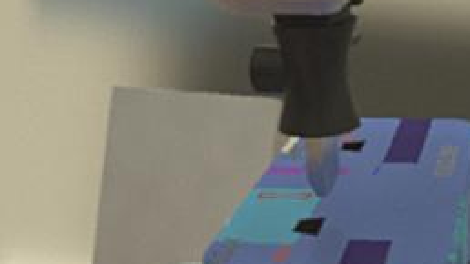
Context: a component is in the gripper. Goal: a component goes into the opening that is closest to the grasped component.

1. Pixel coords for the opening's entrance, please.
[308, 225]
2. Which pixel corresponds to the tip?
[323, 194]
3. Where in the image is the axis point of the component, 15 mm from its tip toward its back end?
[316, 79]
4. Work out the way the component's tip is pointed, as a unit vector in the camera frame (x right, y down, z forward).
[0.04, 0.89, 0.45]
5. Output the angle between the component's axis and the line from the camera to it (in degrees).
70°
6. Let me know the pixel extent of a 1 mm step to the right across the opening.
7.8
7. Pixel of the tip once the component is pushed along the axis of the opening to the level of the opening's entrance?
[324, 214]
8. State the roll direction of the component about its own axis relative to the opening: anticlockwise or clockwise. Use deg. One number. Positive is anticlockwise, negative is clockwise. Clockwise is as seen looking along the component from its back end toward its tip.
-10
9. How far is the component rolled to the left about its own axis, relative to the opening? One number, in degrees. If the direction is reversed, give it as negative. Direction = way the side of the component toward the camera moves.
10
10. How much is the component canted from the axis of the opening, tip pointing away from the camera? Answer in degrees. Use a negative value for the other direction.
0
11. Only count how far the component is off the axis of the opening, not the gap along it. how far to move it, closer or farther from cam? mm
closer, 3.9 mm
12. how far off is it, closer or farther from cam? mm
farther, 3.9 mm
